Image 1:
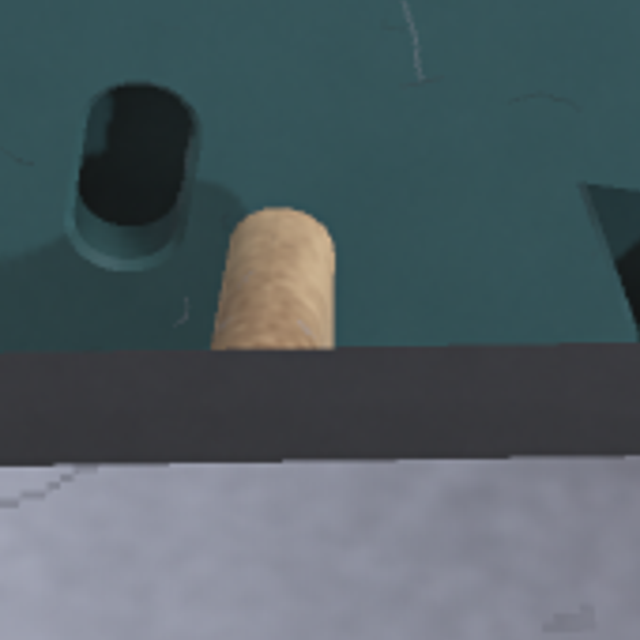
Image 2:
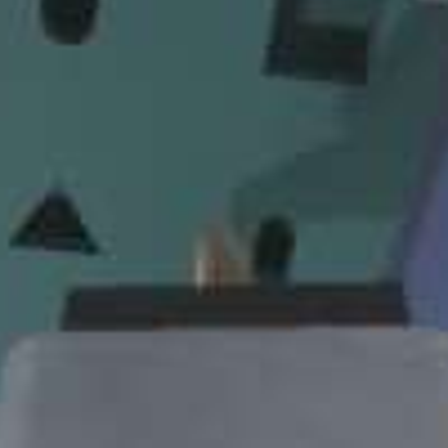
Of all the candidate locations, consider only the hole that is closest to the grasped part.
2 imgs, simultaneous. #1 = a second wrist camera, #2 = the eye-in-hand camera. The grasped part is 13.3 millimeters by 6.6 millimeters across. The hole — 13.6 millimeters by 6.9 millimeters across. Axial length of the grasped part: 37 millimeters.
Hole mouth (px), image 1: [132, 178]
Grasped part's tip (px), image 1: [281, 295]
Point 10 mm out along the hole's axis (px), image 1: [125, 270]
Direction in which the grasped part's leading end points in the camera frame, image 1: [0.11, -0.69, 0.72]
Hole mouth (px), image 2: [275, 252]
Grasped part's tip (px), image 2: [217, 264]
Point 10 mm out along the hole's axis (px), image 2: [279, 288]
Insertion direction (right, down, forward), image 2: [-0.03, -0.68, 0.73]
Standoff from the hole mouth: 7.8 mm
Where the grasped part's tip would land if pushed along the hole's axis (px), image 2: [216, 236]
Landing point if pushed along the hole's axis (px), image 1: [282, 224]
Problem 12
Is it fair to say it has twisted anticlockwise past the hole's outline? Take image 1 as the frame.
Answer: Yes
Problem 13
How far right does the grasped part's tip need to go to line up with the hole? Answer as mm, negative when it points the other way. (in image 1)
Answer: -9.9
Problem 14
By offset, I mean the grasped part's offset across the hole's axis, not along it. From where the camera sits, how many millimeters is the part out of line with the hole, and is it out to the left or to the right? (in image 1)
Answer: 9.9 mm, to the right
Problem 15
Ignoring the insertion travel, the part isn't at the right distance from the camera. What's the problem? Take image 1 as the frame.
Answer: It's too far from the camera.
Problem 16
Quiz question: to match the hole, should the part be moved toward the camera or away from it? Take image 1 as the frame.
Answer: Toward it
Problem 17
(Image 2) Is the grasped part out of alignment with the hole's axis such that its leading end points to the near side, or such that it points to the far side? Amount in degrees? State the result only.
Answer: 0°
